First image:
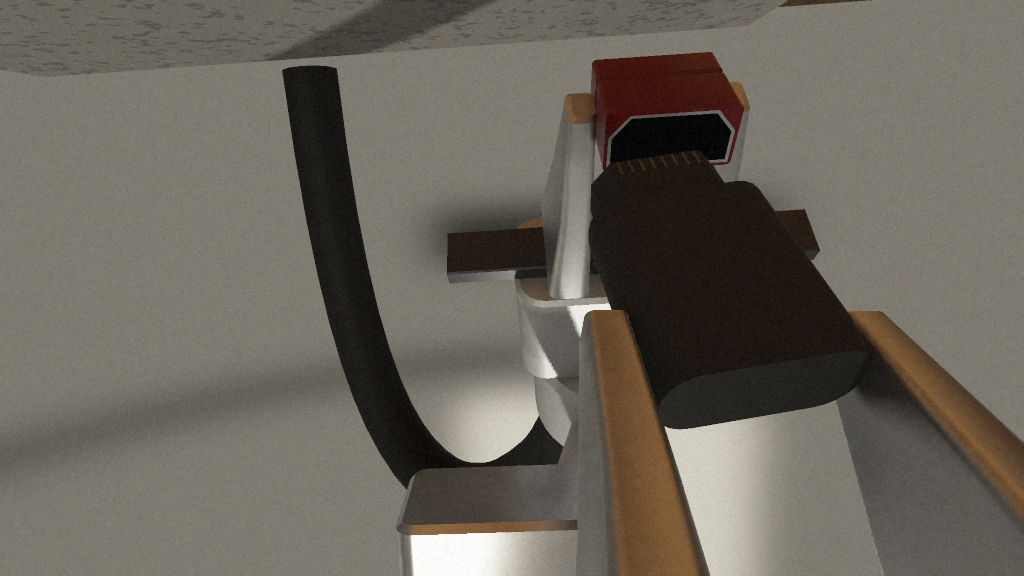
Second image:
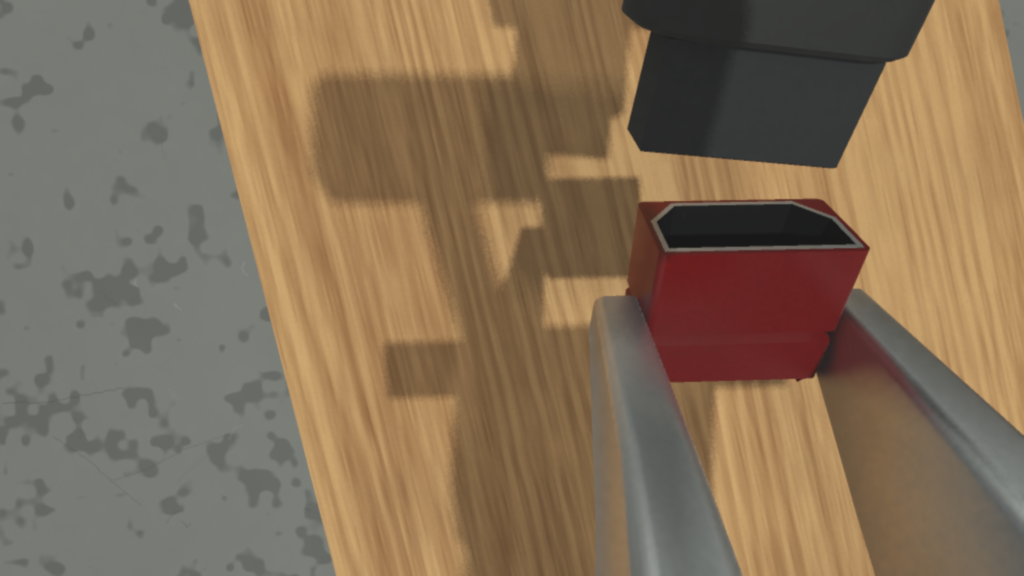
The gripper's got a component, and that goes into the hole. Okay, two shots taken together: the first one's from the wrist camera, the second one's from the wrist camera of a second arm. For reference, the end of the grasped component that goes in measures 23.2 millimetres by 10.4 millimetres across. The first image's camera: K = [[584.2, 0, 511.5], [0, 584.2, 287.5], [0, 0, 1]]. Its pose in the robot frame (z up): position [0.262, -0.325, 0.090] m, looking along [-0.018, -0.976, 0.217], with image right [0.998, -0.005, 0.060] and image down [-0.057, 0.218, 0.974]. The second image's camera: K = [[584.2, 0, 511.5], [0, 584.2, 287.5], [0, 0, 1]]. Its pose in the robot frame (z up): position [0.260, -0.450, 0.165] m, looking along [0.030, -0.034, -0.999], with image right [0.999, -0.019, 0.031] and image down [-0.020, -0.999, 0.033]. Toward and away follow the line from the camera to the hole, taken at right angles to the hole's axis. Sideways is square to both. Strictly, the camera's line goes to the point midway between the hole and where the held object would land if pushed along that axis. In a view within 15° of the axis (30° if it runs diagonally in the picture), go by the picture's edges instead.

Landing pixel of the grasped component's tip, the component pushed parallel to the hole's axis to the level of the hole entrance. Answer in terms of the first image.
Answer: (640, 144)
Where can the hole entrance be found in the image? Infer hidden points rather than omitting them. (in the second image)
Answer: (747, 224)
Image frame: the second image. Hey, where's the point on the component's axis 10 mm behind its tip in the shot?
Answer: (753, 55)
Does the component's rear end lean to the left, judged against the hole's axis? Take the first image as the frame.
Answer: no
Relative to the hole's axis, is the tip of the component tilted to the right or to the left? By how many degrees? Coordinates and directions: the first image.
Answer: 6 deg left
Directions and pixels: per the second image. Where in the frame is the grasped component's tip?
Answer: (723, 142)
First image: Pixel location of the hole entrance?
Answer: (670, 140)
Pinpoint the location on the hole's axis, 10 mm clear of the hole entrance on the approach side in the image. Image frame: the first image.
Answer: (681, 170)
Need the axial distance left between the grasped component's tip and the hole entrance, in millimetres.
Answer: 12
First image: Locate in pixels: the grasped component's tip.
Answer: (651, 179)
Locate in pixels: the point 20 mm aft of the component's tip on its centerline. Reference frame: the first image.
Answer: (689, 251)
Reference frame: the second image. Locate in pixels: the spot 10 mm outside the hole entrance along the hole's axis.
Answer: (767, 153)
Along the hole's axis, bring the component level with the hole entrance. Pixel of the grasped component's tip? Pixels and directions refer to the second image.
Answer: (703, 227)
